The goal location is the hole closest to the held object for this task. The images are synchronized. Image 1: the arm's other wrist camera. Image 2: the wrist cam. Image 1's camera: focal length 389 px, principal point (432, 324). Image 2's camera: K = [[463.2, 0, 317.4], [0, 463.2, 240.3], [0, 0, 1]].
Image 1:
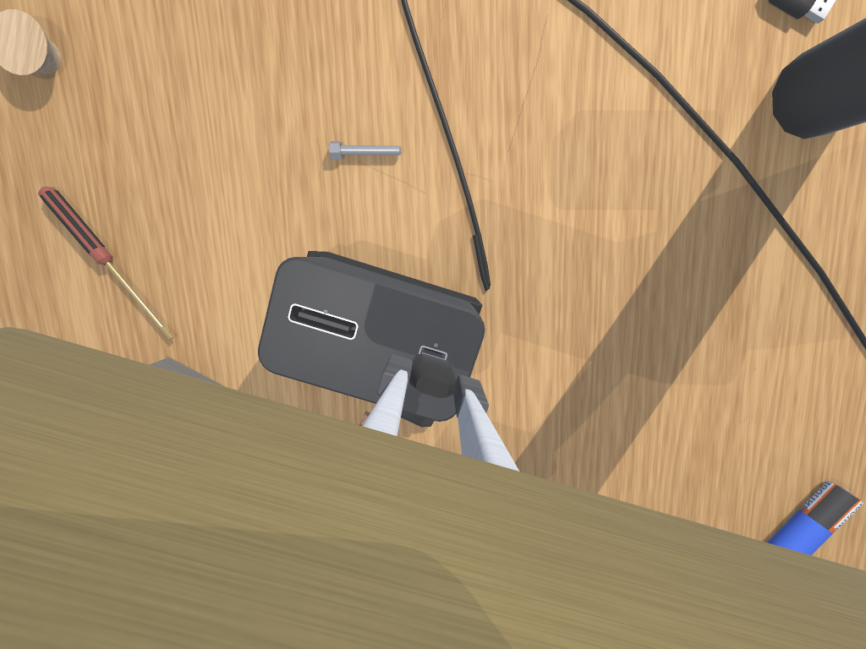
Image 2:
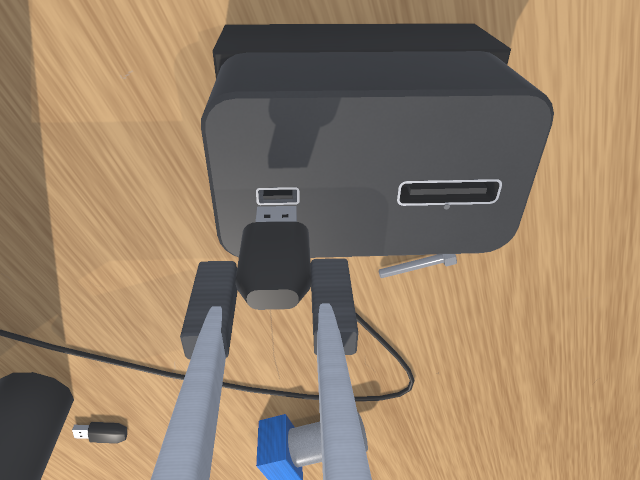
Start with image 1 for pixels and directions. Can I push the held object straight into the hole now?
Yes. It's lined up and straight, so guide it straight in.
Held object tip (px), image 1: (432, 360)
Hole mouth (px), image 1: (432, 355)
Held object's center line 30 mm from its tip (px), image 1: (432, 380)
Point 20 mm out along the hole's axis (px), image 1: (432, 366)
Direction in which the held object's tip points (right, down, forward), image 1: [0.00, -0.18, 0.98]
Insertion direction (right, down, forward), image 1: [0.01, -0.17, 0.98]
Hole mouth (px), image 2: (277, 196)
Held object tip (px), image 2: (277, 211)
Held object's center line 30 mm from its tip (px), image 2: (273, 276)
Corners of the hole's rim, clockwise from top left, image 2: (258, 190), (296, 189), (297, 202), (259, 203)
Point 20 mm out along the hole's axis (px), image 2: (276, 232)
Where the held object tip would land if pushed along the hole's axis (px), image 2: (277, 196)
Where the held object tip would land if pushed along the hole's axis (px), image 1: (432, 355)
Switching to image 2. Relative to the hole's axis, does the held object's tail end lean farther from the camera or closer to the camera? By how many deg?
0°
